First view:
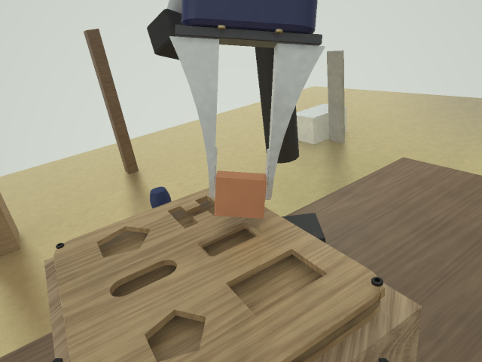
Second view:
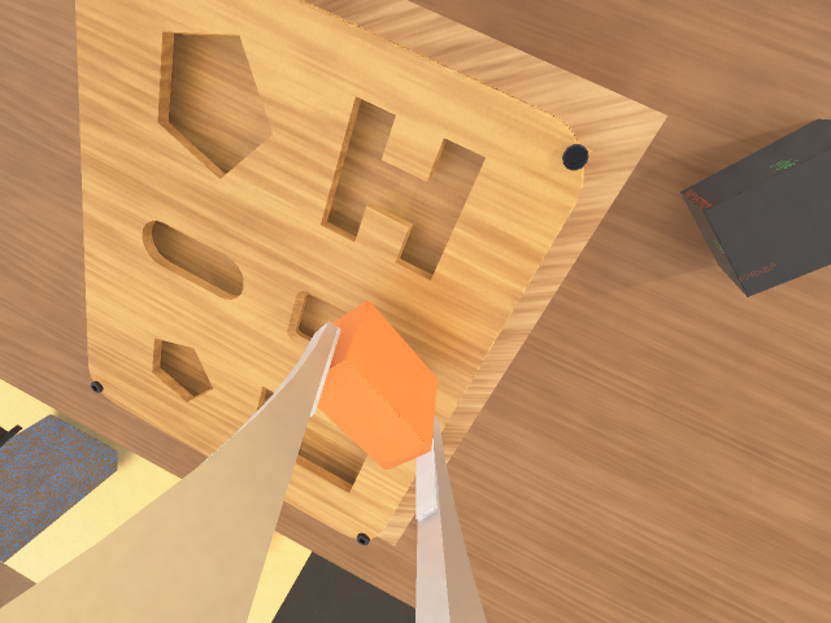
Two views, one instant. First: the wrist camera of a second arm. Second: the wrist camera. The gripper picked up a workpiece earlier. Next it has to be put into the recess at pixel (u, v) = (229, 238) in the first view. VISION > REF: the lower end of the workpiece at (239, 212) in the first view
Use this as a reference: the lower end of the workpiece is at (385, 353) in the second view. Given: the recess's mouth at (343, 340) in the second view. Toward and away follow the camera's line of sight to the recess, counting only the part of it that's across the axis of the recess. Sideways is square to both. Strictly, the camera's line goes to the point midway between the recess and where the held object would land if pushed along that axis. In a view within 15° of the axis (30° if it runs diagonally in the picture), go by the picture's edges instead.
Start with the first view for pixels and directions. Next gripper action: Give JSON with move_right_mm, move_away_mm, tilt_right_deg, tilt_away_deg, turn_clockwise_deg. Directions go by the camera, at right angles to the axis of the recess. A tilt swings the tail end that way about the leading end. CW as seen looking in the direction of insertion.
{"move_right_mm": -9.5, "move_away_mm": -15.6, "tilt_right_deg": -12, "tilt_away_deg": -5, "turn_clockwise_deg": -32}
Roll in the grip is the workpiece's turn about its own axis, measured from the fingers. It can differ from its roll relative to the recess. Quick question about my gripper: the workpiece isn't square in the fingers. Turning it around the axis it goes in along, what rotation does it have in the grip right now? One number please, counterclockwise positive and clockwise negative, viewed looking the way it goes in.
-5.7°
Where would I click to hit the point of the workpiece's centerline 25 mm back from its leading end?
(241, 178)
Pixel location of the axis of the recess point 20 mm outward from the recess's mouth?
(224, 211)
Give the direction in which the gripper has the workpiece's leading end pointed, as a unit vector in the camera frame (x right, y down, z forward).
[-0.06, 0.95, 0.32]
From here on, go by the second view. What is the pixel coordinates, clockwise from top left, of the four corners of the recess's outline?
(302, 294), (399, 345), (382, 384), (291, 335)
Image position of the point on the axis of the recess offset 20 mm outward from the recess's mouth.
(312, 373)
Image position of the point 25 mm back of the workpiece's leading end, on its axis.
(368, 414)
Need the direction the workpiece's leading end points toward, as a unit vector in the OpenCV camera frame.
[0.10, -0.52, 0.85]
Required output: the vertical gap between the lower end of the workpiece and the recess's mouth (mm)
9.0 mm
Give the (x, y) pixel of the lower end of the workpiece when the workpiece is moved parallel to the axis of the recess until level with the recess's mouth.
(395, 339)
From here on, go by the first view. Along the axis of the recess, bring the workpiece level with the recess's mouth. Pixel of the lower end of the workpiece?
(240, 223)
